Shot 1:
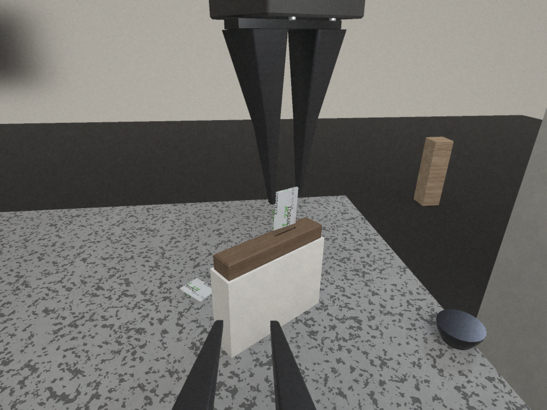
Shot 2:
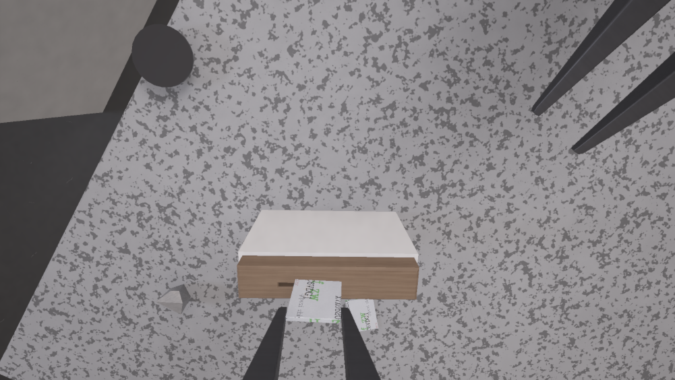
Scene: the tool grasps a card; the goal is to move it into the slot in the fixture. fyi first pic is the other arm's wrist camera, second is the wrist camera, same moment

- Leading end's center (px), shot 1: [283, 226]
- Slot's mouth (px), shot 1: [285, 231]
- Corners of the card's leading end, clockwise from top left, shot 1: [271, 229], [293, 222], [295, 223], [273, 230]
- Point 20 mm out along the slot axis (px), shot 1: [286, 210]
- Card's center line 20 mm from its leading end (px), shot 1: [285, 203]
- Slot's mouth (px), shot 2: [299, 285]
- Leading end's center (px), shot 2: [318, 282]
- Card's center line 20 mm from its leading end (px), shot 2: [315, 304]
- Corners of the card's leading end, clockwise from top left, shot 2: [295, 279], [341, 281], [341, 285], [295, 282]
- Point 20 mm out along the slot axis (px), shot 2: [296, 306]
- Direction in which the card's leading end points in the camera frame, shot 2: [0.02, -0.27, 0.96]
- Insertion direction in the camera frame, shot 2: [-0.02, -0.27, 0.96]
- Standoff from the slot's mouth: 12 mm
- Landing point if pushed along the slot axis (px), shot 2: [319, 270]
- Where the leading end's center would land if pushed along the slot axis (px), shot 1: [283, 239]
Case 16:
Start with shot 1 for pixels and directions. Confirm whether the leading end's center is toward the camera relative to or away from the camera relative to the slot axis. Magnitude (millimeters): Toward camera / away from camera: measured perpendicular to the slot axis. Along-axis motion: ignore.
Toward, 14 mm
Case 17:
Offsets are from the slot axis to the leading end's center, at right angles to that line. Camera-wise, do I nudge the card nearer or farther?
farther
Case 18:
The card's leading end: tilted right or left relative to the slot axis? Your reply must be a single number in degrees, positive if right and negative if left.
-2
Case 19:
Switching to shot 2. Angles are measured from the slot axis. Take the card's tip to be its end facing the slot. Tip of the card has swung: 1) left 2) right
2
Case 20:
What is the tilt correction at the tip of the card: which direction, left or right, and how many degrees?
Left, 2°
